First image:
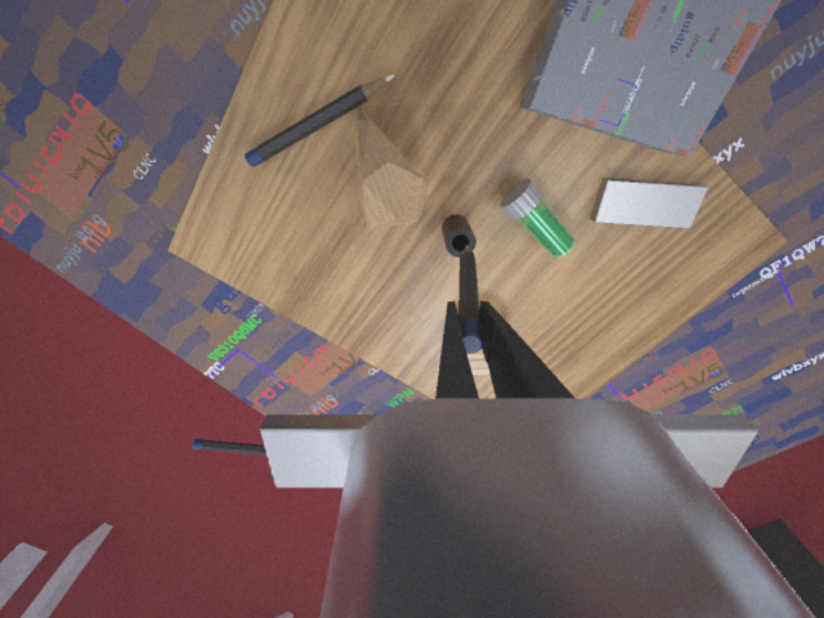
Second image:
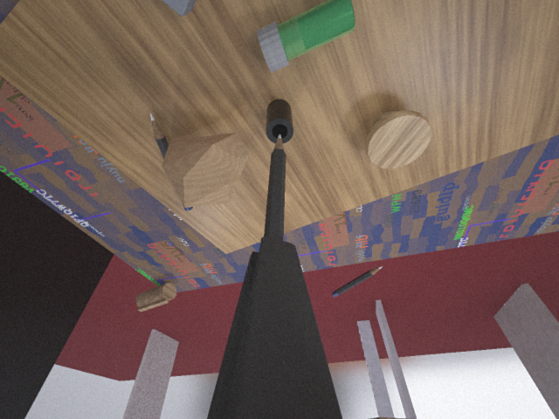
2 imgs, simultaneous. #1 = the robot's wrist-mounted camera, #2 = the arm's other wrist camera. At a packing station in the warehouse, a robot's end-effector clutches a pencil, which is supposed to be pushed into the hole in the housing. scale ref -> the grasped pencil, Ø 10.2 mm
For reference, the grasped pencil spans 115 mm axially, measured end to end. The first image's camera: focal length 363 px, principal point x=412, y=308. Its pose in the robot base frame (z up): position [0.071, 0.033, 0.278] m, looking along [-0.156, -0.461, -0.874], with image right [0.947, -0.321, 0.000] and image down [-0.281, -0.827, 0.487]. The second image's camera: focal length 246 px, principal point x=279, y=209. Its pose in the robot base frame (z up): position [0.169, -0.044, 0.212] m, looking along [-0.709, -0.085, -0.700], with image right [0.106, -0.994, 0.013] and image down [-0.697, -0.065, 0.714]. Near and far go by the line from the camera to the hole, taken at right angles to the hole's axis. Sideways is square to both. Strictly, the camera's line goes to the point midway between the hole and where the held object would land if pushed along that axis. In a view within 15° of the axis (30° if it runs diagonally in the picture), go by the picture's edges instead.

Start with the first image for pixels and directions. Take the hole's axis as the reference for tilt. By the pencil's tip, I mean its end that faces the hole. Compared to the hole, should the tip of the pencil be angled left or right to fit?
Left.

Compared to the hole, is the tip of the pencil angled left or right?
Right.

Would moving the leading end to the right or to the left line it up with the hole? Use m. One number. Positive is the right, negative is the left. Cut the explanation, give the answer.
-0.003

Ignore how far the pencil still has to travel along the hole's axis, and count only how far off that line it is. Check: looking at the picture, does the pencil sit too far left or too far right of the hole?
Too far right
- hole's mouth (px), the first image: x=460, y=243
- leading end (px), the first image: x=467, y=246
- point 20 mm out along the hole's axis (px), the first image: x=464, y=253
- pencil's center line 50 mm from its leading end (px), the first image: x=468, y=277
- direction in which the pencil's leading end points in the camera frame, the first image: [0.12, -0.48, 0.87]
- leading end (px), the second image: x=279, y=135
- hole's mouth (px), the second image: x=279, y=131
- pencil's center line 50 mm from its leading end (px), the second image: x=276, y=184
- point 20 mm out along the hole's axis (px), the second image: x=280, y=145
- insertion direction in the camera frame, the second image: [-0.01, -0.71, 0.70]
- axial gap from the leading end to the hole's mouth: 0.011 m
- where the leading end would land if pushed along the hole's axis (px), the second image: x=279, y=127
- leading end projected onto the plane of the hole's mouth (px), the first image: x=465, y=241

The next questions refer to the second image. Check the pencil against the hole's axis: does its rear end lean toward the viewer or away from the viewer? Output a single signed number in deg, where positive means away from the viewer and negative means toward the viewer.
+6

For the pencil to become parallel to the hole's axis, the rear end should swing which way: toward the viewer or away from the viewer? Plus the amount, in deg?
toward, 6 deg
